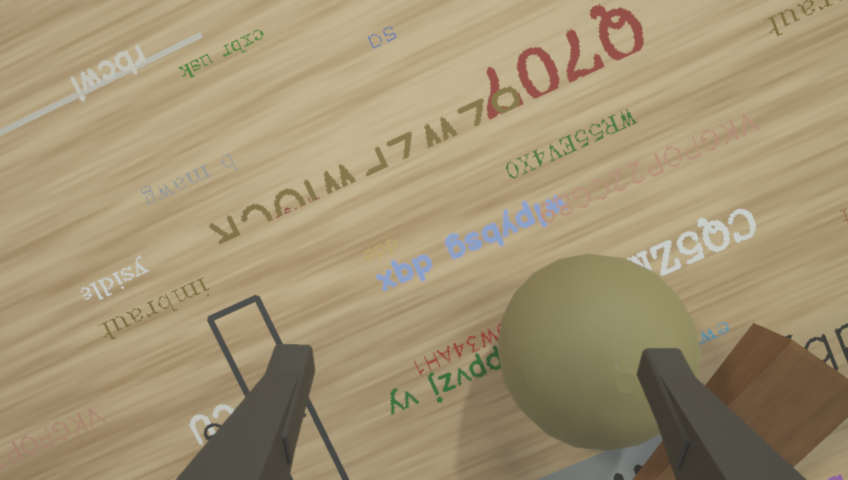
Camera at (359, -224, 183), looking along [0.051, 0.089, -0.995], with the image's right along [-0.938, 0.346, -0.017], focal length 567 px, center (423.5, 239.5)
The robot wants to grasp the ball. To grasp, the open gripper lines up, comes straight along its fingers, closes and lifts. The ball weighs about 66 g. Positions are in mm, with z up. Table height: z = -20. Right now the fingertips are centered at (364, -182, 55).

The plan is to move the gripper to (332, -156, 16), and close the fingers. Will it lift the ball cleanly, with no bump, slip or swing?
Yes

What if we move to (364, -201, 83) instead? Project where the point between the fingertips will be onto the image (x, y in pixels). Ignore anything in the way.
(450, 309)
